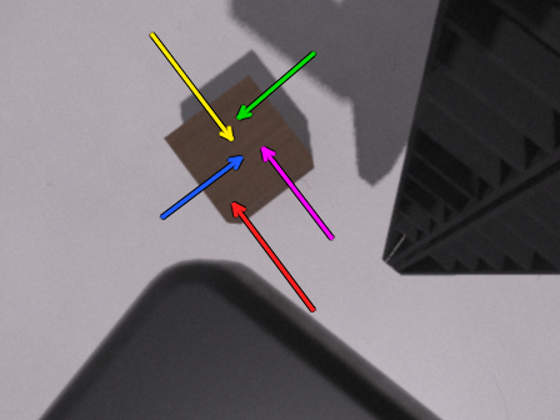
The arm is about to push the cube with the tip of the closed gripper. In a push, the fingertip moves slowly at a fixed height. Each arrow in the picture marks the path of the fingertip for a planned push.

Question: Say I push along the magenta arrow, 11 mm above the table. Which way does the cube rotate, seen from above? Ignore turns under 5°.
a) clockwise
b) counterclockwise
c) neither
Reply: b
